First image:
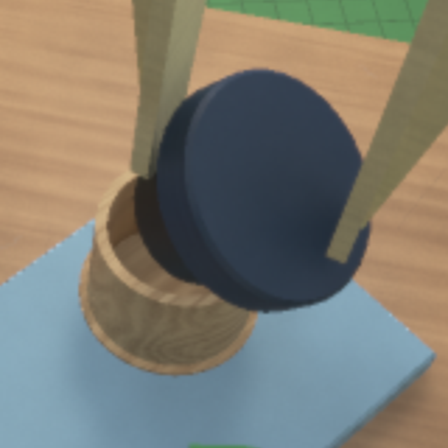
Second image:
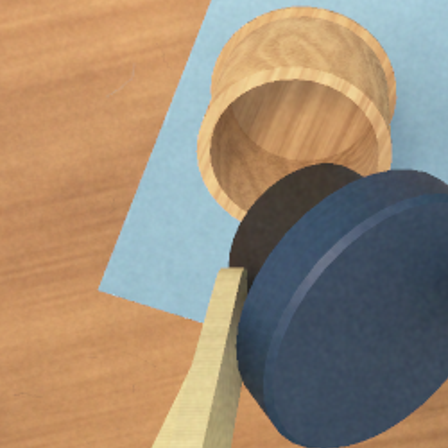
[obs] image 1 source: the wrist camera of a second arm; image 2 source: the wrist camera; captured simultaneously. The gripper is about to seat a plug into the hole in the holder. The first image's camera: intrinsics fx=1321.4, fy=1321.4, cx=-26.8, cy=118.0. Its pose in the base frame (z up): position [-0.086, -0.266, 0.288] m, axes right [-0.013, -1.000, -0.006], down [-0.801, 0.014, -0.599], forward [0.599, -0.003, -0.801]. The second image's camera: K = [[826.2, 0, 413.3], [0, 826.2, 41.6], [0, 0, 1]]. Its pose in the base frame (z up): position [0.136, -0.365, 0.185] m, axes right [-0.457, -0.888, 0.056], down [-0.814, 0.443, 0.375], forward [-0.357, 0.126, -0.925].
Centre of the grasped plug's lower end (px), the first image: (193, 212)
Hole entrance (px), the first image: (182, 229)
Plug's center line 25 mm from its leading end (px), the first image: (274, 187)
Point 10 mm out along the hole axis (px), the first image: (188, 204)
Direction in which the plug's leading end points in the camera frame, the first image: [-0.48, 0.25, 0.84]
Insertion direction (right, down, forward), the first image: [0.01, 0.60, 0.80]
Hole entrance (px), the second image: (295, 155)
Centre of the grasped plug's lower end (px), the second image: (303, 237)
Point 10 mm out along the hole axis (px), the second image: (291, 181)
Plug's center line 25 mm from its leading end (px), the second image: (384, 315)
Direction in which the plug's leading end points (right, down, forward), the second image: [-0.62, -0.34, 0.71]
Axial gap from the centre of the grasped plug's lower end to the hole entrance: 18.1 mm
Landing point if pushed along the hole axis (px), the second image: (309, 184)
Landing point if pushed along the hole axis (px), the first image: (182, 257)

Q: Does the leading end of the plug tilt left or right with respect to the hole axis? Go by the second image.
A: Left

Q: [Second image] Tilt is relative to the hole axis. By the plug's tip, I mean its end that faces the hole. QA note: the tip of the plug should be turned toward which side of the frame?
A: Right

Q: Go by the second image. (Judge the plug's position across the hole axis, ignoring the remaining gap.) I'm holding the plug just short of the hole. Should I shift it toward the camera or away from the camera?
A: I should shift it toward the camera.

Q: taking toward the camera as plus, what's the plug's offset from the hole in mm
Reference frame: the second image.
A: -6.4 mm

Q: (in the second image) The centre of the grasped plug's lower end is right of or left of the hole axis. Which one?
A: Right

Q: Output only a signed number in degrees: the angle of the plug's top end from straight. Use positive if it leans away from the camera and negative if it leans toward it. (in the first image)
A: -10

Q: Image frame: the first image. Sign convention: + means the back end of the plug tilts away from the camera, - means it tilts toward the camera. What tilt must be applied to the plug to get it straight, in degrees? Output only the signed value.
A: +10
